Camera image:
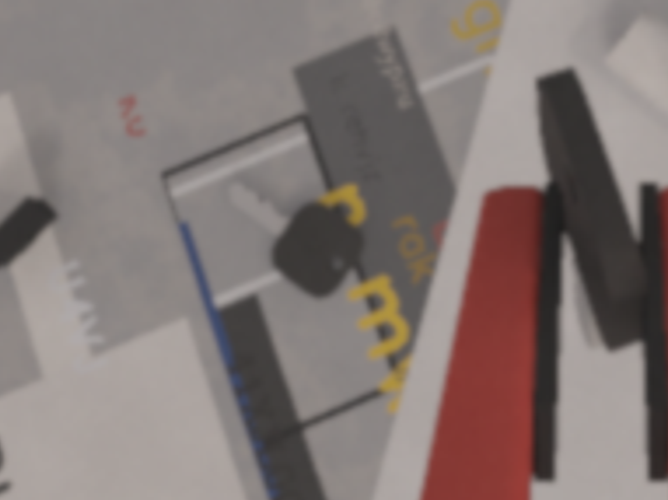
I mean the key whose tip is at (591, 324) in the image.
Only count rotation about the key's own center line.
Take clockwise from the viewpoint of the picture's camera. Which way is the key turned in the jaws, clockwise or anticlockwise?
anticlockwise
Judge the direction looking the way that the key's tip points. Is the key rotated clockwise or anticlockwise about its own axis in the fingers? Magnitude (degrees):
anticlockwise, 18°
